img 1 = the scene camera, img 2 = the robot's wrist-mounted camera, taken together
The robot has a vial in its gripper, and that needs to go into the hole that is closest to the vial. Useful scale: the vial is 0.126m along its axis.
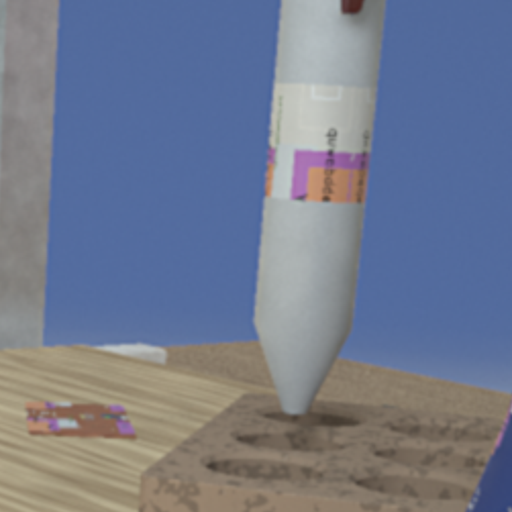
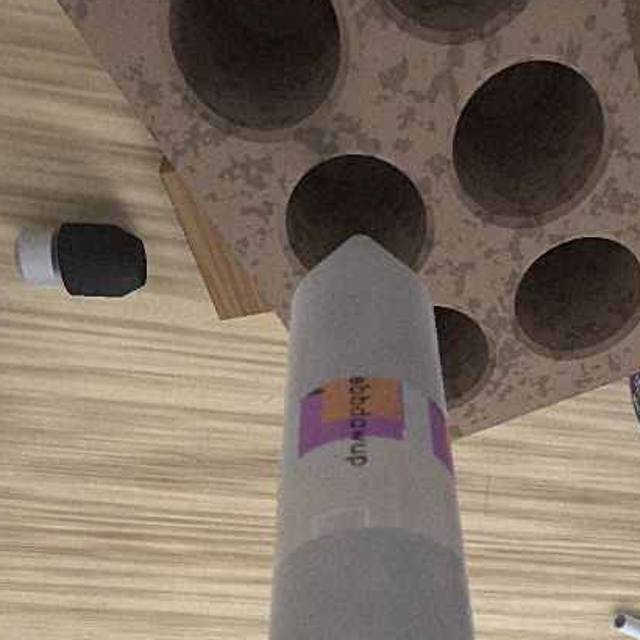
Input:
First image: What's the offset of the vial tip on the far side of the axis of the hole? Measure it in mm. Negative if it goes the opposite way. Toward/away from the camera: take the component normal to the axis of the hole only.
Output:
-0.4

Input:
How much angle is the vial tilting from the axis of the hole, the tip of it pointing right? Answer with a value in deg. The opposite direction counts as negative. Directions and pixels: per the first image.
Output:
0

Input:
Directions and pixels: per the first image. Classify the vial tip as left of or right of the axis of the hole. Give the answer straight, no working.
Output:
Right

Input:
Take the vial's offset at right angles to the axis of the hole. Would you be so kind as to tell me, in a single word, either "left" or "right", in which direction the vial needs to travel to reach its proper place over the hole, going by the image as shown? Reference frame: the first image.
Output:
left
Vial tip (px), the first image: (294, 412)
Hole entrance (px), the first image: (290, 438)
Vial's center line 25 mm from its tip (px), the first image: (302, 329)
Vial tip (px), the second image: (360, 249)
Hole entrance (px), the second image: (356, 230)
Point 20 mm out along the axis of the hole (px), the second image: (357, 279)
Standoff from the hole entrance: 8.3 mm
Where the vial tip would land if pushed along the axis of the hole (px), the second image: (360, 230)
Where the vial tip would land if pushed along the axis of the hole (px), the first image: (292, 438)

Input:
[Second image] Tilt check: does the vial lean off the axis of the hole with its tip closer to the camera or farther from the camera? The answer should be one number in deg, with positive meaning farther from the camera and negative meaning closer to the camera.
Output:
0
